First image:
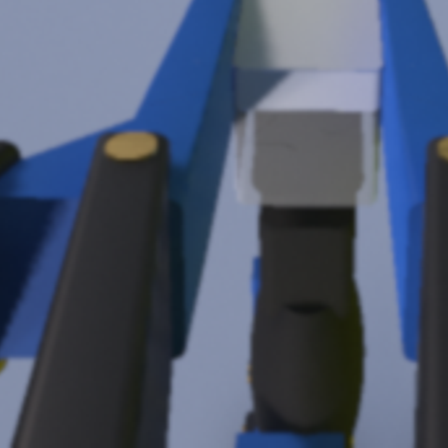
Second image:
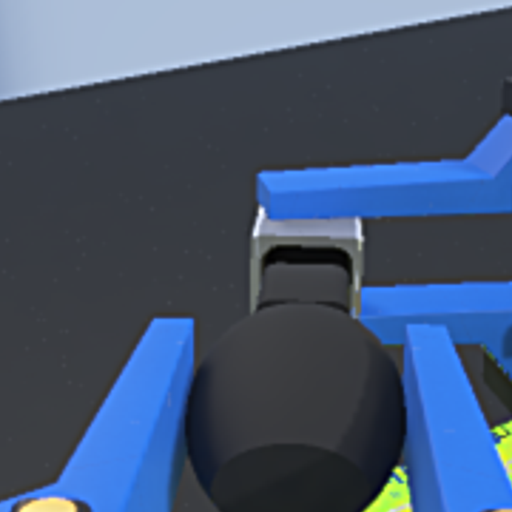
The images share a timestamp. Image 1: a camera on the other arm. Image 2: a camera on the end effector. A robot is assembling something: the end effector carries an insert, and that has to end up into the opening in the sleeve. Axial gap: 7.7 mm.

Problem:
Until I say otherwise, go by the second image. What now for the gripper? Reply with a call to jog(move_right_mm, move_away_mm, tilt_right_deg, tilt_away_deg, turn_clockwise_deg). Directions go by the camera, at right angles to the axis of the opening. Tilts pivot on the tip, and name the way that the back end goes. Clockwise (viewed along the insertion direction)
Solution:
jog(0.0, 0.0, 0, 0, 0)
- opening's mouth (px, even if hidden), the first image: [308, 154]
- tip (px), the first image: [308, 192]
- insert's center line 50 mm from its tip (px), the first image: [307, 399]
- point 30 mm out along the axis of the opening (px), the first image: [307, 292]
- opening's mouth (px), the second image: [306, 289]
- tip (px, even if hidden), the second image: [305, 303]
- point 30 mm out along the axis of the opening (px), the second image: [301, 353]
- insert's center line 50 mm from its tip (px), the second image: [294, 439]
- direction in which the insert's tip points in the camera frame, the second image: [0.00, -0.25, 0.97]
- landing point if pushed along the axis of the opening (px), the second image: [306, 289]
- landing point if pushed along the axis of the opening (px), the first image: [308, 154]
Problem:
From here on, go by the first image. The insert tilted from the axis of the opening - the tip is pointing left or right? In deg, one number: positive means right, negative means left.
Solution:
0
